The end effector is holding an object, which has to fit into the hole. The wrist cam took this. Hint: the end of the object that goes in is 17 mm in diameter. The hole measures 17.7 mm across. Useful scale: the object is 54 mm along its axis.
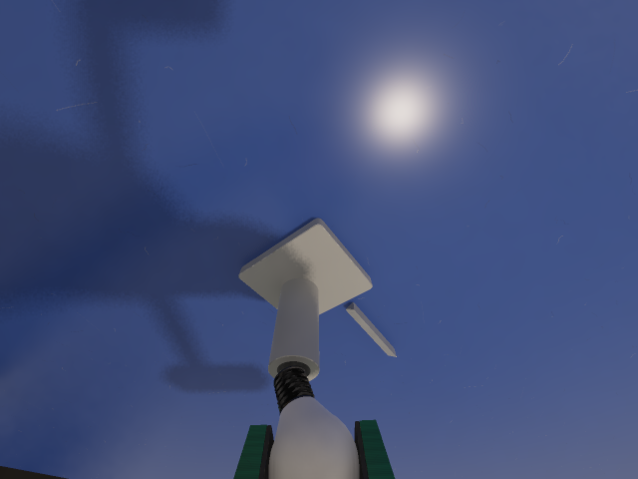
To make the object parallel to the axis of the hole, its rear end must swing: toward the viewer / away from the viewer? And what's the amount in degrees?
Away, 11°
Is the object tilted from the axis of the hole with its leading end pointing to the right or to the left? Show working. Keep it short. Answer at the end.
Leading end at (289, 377)
30 mm back along its center line: (308, 442)
If it were straight, that would be at (282, 453)
The difference has a component of 24.3 px to the right
At about 2.51 px/mm, that's 24.3 / 2.51 = 9.7 mm
Its rear end leans asin(9.7 / 30) = 19° that way, so its leading end points to the left
Answer: Left
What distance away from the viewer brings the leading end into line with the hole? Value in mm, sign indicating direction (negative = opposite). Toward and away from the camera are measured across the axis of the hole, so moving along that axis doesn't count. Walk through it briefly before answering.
Leading end at (289, 377), hole at (293, 370)
Gap along the axis ≈ 5.4 mm
Pushed straight in, it lands at (290, 366)
Its miss has a component of 3.8 px toward the viewer
Scale that way ≈ 1.06 px/mm
Offset = 3.8 / 1.06 = 3.6 mm
Answer: 3.6
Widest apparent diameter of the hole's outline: 34 px
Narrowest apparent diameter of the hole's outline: 18 px
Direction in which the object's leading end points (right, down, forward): [-0.35, -0.39, 0.85]
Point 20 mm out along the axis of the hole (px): (290, 413)
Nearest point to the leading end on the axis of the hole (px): (292, 381)
